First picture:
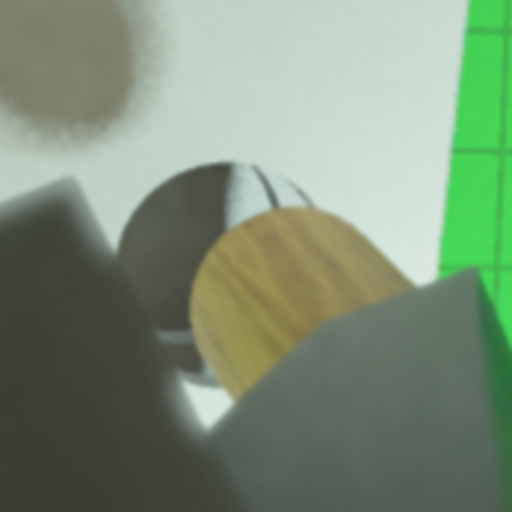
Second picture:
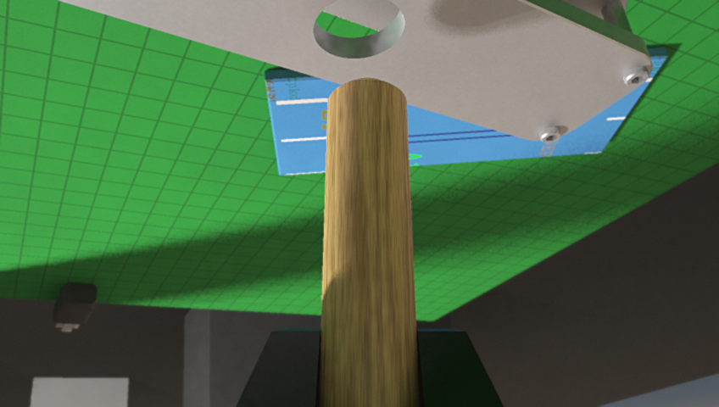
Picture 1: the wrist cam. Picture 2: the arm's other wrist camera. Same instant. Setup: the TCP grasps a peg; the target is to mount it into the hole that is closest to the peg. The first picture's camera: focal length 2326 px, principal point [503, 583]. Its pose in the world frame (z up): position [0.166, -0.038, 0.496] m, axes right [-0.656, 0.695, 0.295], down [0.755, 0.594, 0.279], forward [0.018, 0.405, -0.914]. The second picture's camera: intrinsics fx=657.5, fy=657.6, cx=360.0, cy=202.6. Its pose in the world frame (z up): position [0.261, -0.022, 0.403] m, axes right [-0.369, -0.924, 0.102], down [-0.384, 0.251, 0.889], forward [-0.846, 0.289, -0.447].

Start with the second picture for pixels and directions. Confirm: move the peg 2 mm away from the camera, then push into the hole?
Not yet. That move goes the wrong way. Tilt the peg's rear end 6 degrees right and 2 degrees away from the camera, pivoting on its tip. Shift the peg 2 mm towards the camera. Then guide it straight in.
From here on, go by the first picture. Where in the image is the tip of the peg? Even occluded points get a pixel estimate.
[285, 299]
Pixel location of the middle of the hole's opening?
[227, 277]
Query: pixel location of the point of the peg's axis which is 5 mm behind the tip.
[301, 318]
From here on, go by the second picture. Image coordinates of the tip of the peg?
[367, 96]
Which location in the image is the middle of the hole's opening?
[359, 28]
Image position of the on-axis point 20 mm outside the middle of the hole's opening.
[370, 113]
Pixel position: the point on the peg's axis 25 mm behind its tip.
[367, 213]
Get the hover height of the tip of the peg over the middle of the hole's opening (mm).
15
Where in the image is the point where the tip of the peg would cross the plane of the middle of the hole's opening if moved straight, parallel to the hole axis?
[359, 34]
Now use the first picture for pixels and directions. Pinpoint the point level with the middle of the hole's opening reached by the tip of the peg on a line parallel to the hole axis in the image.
[245, 267]
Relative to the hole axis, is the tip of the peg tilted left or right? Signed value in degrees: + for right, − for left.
-1
